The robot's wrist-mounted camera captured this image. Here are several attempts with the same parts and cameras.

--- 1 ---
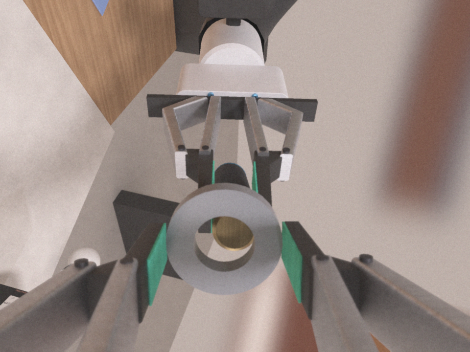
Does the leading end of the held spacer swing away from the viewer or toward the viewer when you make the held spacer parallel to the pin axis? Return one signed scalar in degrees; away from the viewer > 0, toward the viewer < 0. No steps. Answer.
+7
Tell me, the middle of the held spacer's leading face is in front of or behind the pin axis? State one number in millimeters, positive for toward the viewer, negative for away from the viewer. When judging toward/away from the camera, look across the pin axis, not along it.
+3
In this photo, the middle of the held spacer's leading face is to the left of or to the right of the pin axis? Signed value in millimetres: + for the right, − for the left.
-5
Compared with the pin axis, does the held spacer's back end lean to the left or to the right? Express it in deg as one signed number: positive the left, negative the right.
+2
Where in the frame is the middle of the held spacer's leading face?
(224, 235)
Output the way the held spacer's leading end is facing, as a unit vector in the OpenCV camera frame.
[-0.01, -0.30, 0.95]

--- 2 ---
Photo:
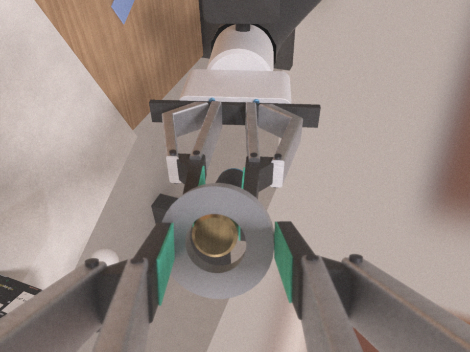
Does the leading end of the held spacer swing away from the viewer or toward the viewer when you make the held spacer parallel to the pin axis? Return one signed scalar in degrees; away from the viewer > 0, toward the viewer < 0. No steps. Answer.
0
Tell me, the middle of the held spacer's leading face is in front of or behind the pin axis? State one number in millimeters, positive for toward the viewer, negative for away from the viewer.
+5
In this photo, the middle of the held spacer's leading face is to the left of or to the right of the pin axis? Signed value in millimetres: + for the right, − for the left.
+2
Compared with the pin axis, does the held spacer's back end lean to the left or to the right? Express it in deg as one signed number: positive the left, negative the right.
+3
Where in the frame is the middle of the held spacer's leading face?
(218, 237)
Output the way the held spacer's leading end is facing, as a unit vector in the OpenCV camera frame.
[0.12, -0.15, 0.98]

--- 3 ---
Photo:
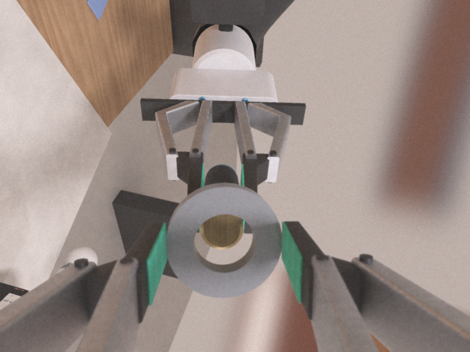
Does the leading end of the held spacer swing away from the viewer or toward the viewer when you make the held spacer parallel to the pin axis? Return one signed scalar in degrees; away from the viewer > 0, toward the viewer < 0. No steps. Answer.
0
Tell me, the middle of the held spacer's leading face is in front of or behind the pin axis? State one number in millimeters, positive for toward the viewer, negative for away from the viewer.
+5
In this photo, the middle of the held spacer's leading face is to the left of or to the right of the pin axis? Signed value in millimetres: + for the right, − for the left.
+1
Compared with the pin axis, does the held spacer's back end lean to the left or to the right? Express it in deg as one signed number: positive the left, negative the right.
-4
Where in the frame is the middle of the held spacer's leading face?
(223, 236)
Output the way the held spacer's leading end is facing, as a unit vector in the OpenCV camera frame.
[-0.09, -0.19, 0.98]

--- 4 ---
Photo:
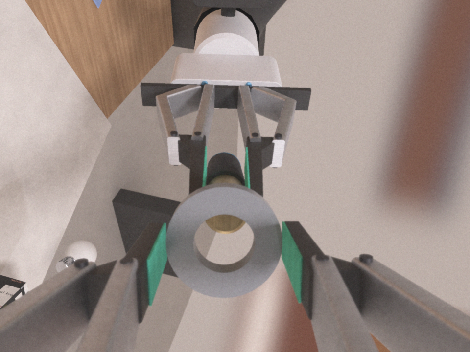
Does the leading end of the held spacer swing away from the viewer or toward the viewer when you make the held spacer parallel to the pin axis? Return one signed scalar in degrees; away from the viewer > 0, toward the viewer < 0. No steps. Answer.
0
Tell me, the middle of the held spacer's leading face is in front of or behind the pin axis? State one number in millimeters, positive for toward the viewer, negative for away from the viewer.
-7
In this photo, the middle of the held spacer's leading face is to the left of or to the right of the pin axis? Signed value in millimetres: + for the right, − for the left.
-1
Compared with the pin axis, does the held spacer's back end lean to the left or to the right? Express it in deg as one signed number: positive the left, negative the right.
0
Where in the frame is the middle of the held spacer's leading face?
(224, 236)
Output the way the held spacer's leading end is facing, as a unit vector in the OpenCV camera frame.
[-0.03, -0.19, 0.98]

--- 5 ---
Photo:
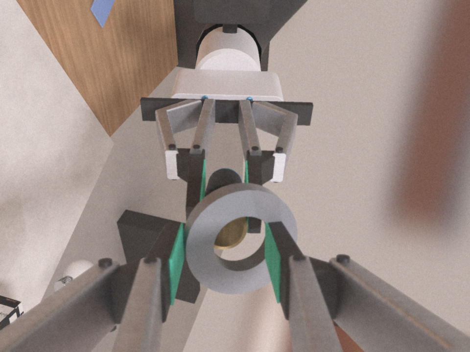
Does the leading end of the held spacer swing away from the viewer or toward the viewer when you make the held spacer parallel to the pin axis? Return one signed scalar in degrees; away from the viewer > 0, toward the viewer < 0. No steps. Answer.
+13
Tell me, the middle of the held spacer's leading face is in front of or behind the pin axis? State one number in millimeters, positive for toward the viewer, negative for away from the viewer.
-1
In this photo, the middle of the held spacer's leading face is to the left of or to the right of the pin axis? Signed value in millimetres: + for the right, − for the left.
+7
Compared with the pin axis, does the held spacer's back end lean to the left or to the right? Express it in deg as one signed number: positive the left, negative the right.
-14
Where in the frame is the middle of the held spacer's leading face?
(237, 234)
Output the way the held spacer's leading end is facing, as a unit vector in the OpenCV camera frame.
[-0.27, -0.33, 0.90]

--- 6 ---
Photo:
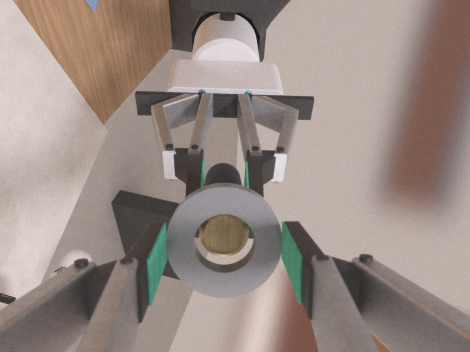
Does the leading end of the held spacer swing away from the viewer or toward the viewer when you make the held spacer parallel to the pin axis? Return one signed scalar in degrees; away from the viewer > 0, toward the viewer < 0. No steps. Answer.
0
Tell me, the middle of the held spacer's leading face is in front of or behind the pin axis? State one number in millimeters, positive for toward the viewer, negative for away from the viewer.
0
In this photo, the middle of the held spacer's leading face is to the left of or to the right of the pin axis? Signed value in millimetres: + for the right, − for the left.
0
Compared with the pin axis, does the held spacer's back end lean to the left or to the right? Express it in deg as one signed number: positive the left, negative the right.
0
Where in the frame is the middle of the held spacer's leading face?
(224, 236)
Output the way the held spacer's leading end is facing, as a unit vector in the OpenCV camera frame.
[-0.03, -0.19, 0.98]
